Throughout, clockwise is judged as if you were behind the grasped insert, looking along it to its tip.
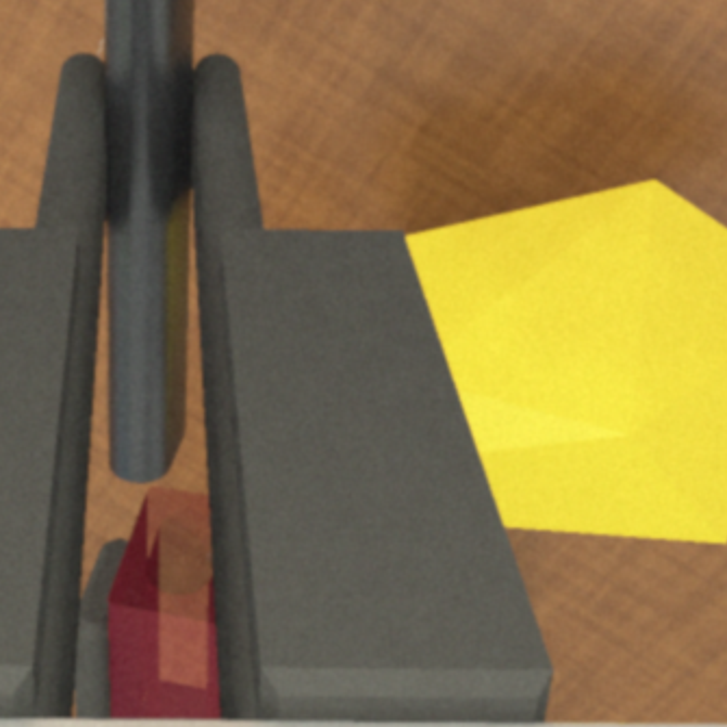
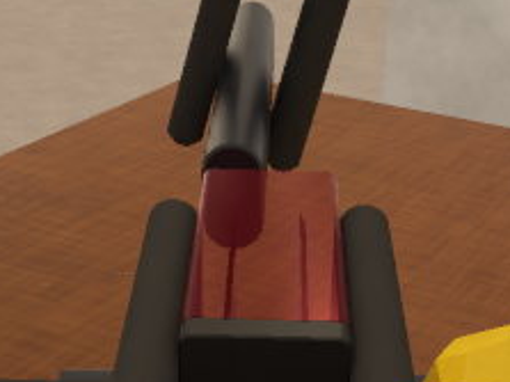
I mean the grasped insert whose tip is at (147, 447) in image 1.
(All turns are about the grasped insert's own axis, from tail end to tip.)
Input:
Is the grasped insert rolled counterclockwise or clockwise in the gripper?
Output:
Clockwise
